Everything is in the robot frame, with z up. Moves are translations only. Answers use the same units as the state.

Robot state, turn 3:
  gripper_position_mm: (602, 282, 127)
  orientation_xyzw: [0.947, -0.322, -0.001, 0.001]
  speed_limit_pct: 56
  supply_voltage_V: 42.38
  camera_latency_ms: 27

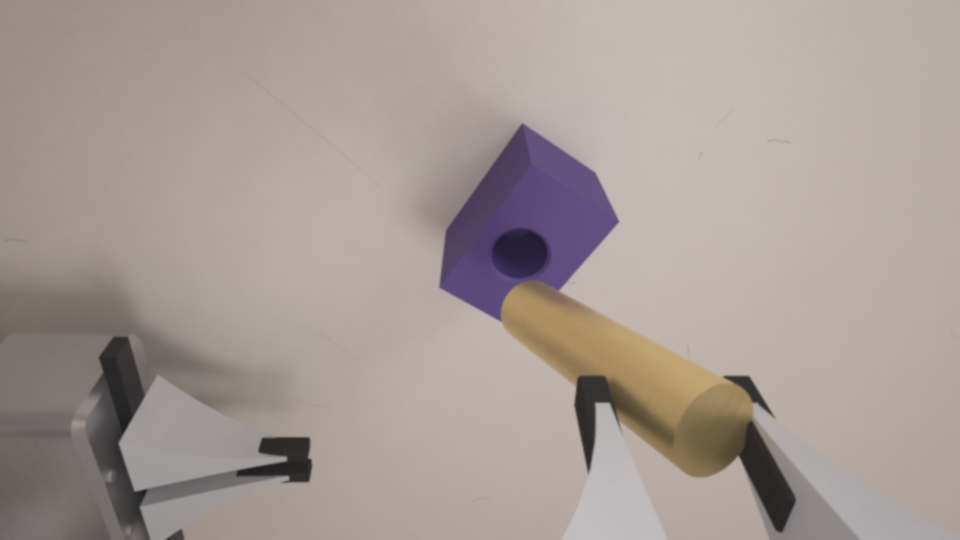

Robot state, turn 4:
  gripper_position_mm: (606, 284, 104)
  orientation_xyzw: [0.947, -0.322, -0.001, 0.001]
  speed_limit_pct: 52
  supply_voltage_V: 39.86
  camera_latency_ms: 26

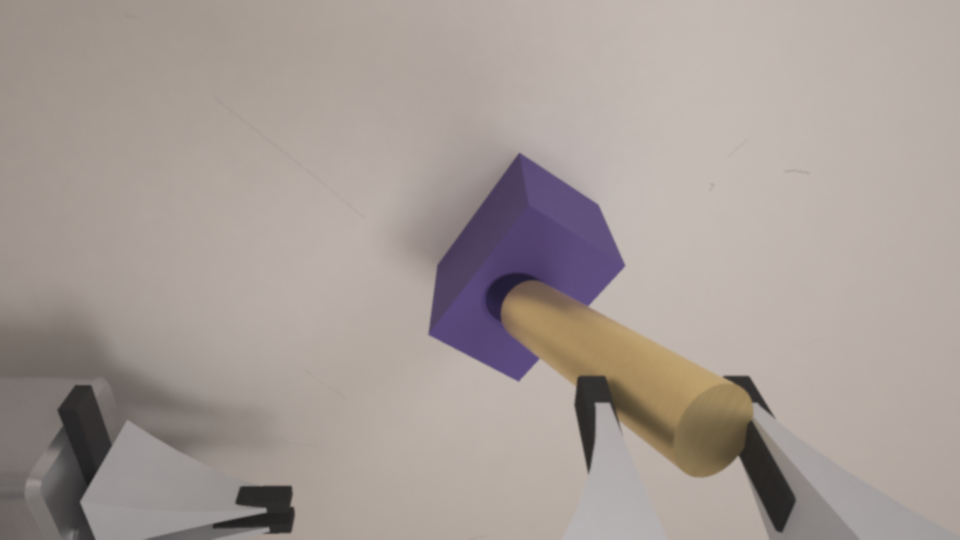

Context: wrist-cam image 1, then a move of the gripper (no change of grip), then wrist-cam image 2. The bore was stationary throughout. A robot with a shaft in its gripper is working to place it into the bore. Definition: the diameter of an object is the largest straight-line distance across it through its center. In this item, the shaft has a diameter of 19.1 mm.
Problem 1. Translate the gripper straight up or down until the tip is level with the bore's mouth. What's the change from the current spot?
(0, 0, -7)
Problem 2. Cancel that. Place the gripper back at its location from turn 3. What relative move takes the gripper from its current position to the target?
(-4, -2, 23)
